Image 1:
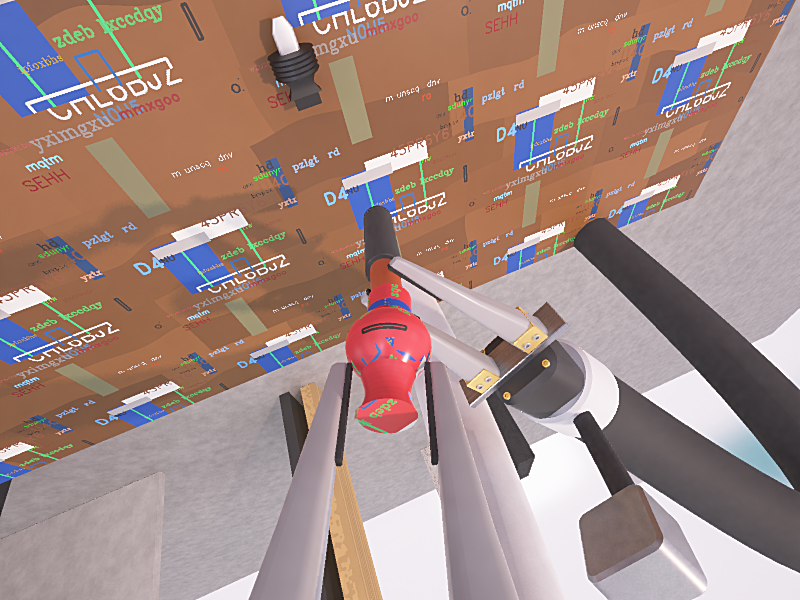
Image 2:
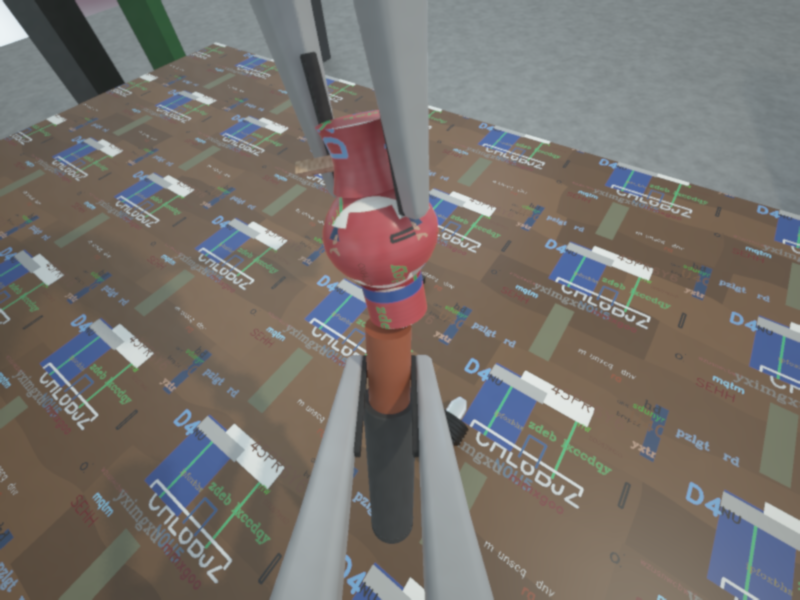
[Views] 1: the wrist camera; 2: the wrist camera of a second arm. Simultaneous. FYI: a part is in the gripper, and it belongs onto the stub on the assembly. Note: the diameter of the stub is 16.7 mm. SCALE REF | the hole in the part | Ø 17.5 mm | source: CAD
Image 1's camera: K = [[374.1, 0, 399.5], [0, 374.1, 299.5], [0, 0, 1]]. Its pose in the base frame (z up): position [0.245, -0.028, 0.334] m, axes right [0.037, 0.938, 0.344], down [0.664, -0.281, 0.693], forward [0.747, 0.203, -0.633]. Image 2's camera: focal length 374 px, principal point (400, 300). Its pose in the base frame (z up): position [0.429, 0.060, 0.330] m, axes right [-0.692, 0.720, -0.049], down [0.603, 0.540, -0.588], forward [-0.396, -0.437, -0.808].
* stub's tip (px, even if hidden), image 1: (388, 303)
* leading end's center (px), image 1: (389, 300)
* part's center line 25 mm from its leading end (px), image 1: (388, 338)
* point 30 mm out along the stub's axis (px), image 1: (393, 340)
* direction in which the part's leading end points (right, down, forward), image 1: [-0.01, -0.64, 0.77]
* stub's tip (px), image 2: (388, 325)
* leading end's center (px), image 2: (398, 310)
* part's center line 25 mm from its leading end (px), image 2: (384, 248)
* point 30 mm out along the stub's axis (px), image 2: (386, 247)
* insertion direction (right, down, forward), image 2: [0.00, 0.85, 0.53]
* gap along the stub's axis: 4.6 mm
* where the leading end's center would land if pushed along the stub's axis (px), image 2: (398, 321)
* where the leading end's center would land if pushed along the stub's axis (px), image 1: (389, 295)
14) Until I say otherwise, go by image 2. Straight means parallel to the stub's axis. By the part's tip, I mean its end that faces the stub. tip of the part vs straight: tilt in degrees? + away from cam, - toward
+2°
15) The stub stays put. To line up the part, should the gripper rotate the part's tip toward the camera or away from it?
Rotate the tip 2° toward the camera.
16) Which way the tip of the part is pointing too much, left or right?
It points too much to the right.
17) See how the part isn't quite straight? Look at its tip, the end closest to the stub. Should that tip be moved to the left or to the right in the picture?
Left
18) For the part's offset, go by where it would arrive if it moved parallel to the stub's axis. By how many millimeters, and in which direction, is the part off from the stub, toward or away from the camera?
2.6 mm away from the camera
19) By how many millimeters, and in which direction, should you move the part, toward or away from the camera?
2.6 mm toward the camera
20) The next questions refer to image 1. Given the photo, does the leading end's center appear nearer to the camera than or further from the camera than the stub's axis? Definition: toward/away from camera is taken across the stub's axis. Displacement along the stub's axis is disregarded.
nearer
